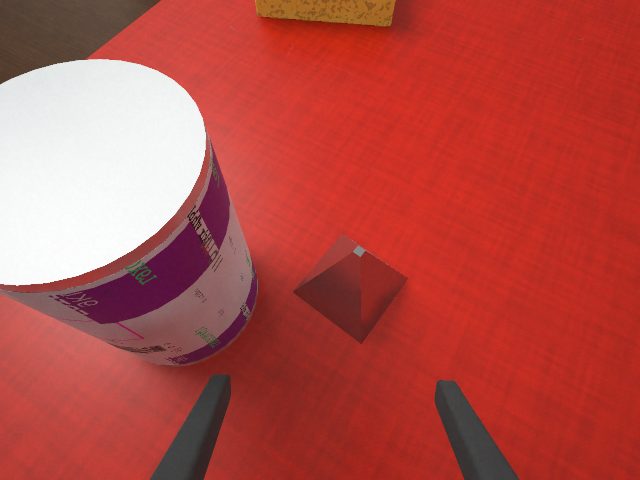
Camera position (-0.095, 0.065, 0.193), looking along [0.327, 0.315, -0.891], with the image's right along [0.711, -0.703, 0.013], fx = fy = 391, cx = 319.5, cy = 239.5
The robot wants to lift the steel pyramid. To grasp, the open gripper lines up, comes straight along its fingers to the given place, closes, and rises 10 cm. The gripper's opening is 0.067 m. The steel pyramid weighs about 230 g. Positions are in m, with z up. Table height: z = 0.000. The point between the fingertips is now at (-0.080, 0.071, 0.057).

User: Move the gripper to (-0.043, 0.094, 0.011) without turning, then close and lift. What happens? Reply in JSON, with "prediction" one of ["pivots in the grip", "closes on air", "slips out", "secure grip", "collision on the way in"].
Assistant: {"prediction": "slips out"}
